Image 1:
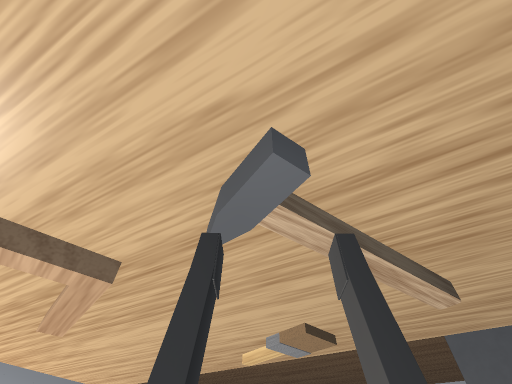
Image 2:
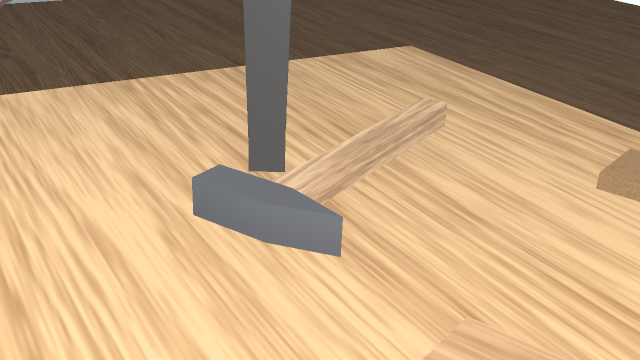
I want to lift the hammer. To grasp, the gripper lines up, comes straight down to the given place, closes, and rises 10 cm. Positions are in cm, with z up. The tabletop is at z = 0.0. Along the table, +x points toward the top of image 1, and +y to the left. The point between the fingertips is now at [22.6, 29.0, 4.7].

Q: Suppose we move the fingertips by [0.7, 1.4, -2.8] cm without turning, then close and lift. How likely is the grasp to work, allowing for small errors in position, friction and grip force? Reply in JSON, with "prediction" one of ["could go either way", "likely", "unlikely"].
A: {"prediction": "could go either way"}

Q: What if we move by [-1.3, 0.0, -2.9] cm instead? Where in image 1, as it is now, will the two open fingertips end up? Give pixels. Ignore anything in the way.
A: [228, 219] and [318, 219]

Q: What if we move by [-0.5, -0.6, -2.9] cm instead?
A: [236, 211] and [329, 211]

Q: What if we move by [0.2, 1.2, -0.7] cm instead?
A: [202, 230] and [308, 230]

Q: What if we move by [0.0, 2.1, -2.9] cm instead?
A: [193, 206] and [288, 206]

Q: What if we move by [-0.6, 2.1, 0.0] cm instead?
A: [186, 249] and [292, 250]

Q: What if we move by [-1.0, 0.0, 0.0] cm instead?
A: [223, 254] and [327, 254]

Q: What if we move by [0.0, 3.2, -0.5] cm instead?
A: [167, 235] and [272, 236]
